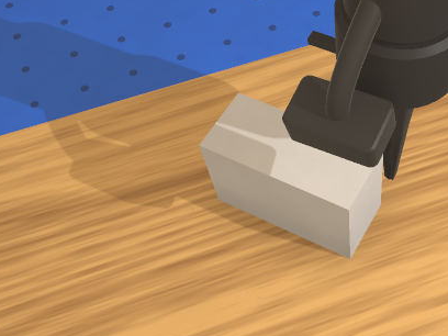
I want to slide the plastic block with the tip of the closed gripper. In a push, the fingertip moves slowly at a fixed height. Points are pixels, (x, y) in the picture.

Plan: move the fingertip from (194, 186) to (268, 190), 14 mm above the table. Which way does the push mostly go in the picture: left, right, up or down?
right

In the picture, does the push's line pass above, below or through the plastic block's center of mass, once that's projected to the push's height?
Through it

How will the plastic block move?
It slides along with almost no turn.
